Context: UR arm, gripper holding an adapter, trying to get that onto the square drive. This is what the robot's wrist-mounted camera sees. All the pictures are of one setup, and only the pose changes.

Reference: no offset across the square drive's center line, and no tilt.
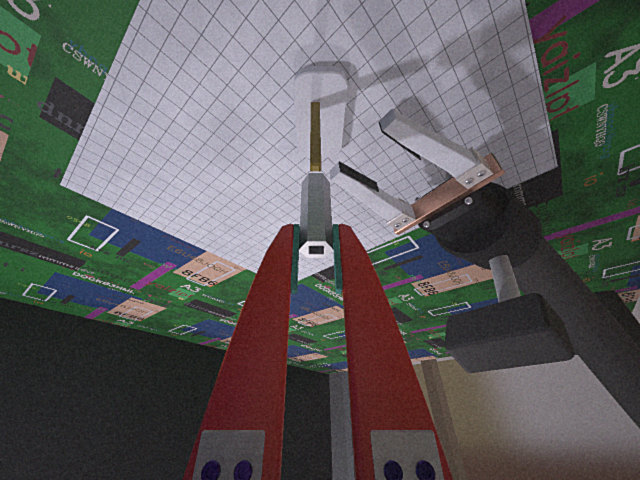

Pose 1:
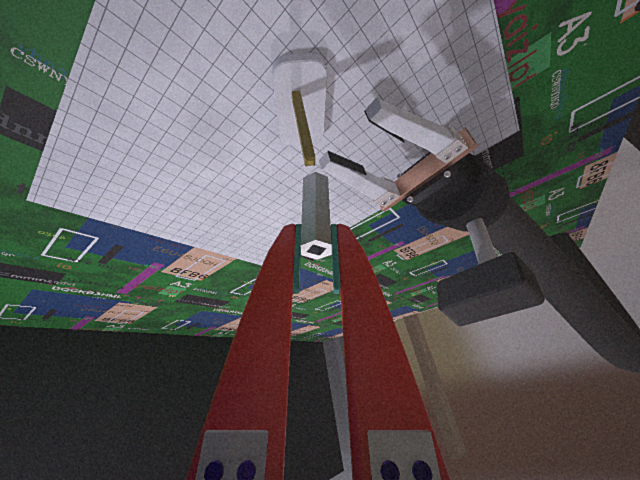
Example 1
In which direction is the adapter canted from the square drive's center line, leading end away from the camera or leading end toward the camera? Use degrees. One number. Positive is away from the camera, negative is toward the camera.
+7
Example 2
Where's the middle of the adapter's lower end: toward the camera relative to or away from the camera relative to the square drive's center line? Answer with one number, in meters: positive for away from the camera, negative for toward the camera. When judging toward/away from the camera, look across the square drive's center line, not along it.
-0.0036
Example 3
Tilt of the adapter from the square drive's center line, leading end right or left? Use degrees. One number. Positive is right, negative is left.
+8
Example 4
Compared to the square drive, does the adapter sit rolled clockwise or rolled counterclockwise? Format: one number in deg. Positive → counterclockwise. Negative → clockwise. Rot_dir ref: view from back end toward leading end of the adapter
-27
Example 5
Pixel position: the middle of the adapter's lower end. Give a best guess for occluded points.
(315, 182)
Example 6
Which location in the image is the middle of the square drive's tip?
(310, 163)

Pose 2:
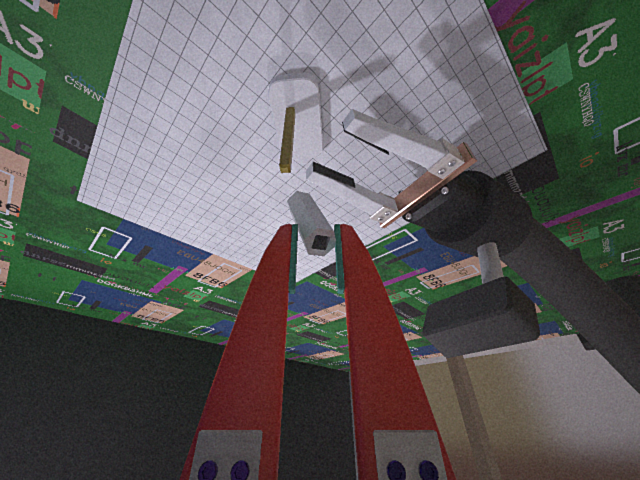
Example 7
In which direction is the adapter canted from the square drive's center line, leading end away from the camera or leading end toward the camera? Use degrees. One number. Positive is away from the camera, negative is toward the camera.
+24
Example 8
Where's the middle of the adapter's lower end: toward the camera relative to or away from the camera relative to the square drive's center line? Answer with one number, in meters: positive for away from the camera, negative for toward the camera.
+0.0022
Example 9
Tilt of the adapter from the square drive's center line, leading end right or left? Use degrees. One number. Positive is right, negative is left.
-12
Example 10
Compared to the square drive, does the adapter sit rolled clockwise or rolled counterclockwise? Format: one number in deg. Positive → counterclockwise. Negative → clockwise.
-25
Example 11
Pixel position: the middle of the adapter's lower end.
(299, 202)
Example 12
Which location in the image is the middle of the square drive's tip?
(284, 170)
